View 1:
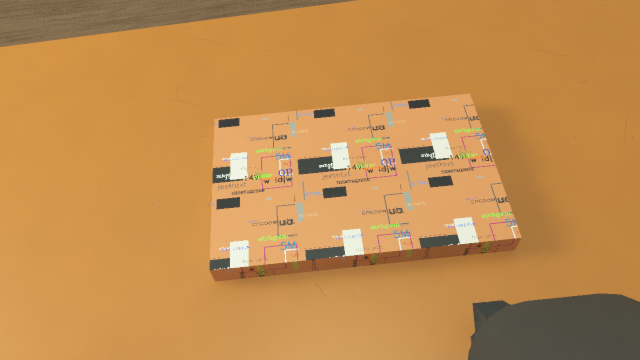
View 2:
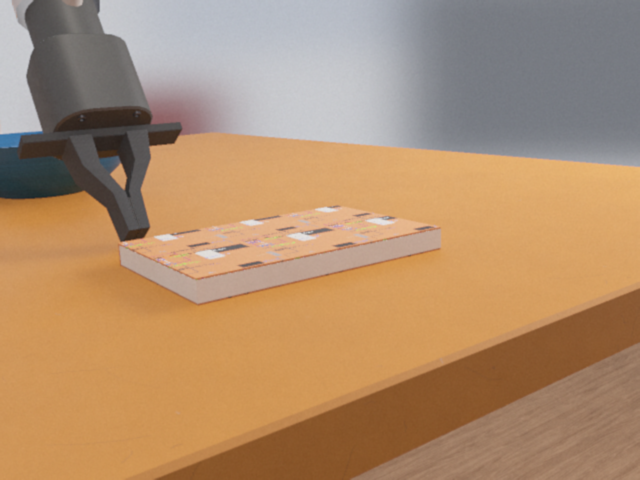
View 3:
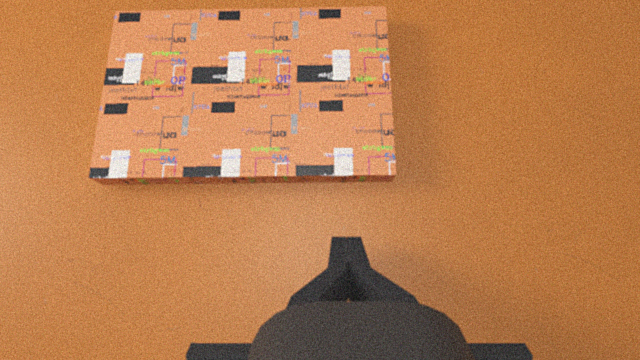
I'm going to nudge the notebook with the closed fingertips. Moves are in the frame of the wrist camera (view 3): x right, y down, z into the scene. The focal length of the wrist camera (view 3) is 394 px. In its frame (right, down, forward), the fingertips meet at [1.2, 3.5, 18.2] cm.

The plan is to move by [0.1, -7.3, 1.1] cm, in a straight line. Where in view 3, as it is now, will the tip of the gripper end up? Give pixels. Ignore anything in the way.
[346, 101]

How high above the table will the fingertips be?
1.6 cm

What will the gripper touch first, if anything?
The notebook

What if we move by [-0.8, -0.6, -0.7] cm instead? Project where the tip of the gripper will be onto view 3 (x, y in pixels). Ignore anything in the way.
[329, 245]

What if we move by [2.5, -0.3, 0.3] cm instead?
[399, 246]

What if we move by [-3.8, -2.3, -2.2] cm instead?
[256, 208]

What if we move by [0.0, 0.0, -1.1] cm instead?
[347, 260]
